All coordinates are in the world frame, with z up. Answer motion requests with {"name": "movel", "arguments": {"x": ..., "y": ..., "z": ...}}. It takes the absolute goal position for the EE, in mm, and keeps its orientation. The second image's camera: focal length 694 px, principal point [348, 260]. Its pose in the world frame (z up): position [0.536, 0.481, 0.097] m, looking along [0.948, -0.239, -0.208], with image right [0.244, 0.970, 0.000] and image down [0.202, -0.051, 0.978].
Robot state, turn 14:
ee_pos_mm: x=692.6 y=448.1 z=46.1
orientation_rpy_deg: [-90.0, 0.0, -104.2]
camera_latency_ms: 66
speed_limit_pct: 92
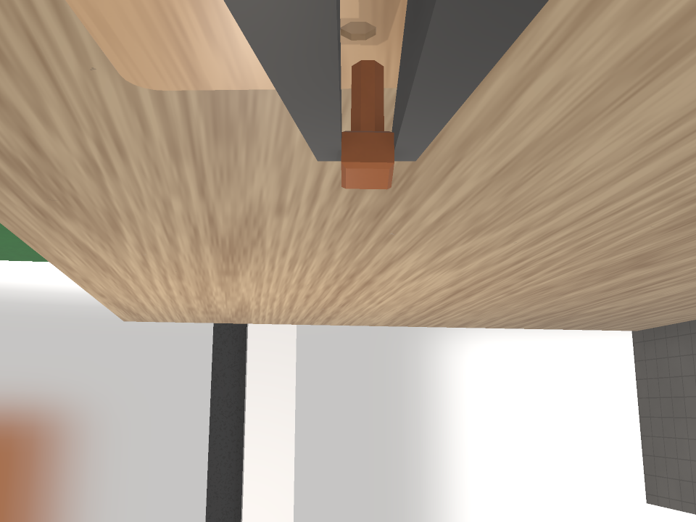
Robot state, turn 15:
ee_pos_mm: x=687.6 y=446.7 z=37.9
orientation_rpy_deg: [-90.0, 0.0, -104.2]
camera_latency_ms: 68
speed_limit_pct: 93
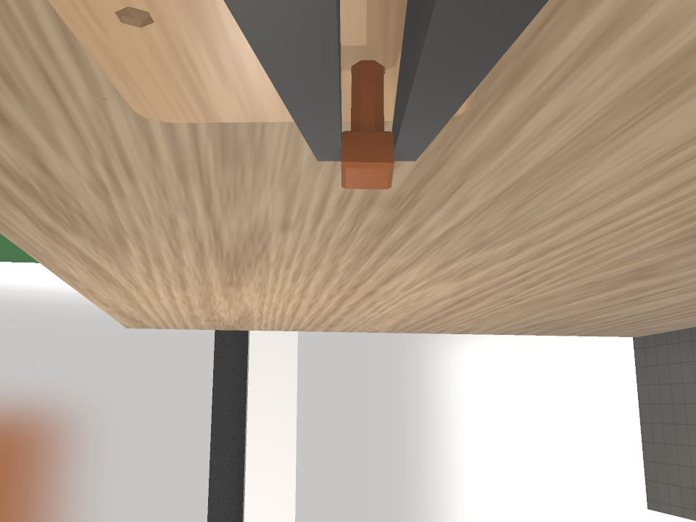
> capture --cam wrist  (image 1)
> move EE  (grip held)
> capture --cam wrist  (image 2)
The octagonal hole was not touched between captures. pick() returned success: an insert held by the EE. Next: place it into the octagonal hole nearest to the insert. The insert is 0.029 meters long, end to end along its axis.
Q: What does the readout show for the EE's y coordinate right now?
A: 446.7 mm

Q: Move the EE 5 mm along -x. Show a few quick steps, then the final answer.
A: Now at x=687.6 y=446.7 z=37.9
Move by x=-5.0 y=0.0 z=0.0
x: 687.6 - 5.0 = 682.6
y: 446.7 + 0.0 = 446.7
z: 37.9 + 0.0 = 37.9
Final answer: {"name": "movel", "arguments": {"x": 682.6, "y": 446.7, "z": 37.9}}

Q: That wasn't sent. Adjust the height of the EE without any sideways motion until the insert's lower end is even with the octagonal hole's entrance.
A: {"name": "movel", "arguments": {"x": 687.6, "y": 446.7, "z": 34.3}}

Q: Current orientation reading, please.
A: [-90.0, 0.0, -104.2]
